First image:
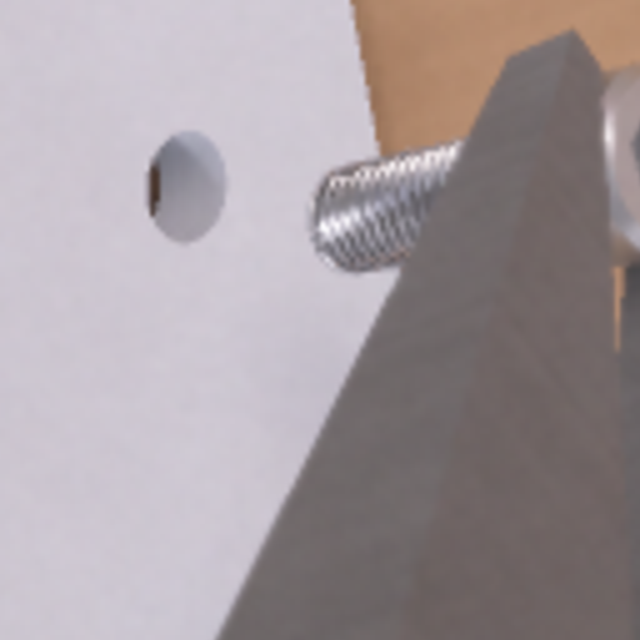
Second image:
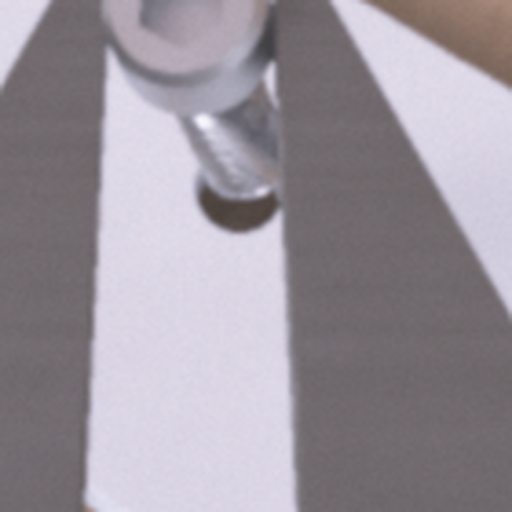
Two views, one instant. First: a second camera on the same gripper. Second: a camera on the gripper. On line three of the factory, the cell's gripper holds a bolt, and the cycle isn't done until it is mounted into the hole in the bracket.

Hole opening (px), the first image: (187, 186)
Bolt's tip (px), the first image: (346, 220)
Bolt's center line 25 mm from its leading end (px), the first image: (585, 173)
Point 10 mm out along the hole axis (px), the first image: (276, 183)
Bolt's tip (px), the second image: (243, 154)
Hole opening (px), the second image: (239, 187)
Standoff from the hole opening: 19.8 mm
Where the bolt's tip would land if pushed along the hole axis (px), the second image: (239, 226)
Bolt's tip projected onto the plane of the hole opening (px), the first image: (163, 223)
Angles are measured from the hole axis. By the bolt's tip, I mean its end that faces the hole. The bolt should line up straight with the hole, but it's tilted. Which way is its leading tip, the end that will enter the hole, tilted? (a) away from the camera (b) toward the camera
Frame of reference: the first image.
a
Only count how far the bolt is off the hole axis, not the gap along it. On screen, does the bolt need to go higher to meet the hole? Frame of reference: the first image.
Yes
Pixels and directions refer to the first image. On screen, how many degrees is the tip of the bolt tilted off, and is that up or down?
6°, down
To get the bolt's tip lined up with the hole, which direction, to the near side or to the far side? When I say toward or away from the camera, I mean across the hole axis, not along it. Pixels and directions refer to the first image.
Far side
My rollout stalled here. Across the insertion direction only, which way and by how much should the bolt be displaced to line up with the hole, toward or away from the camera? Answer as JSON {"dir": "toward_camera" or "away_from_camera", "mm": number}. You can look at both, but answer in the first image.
{"dir": "away_from_camera", "mm": 2.4}
